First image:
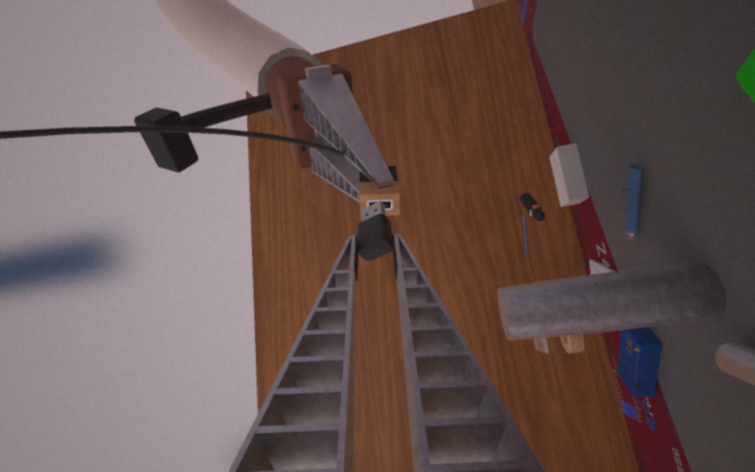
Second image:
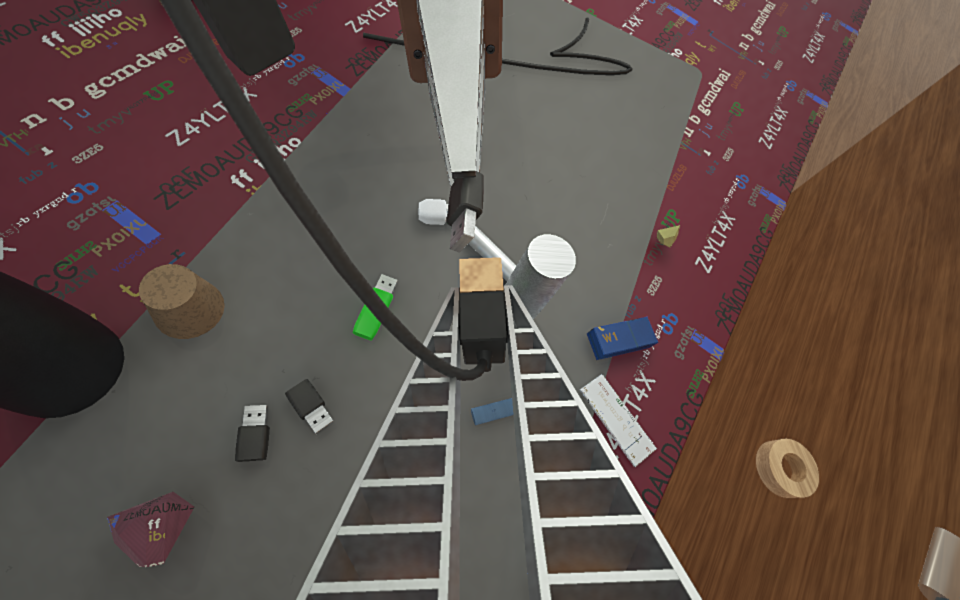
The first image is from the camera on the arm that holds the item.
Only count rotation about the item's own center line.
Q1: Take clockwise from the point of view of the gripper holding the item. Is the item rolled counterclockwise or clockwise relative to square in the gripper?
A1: counterclockwise

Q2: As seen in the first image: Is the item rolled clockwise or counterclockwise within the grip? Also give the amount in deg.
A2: counterclockwise, 30°
